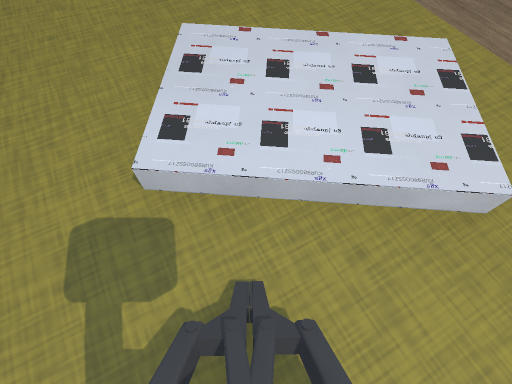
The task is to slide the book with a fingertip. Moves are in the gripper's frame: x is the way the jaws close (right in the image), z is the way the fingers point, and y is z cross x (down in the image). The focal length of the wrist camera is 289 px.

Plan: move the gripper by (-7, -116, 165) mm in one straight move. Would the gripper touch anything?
Yes

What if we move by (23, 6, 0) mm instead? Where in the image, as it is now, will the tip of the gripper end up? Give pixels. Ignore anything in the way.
(299, 297)
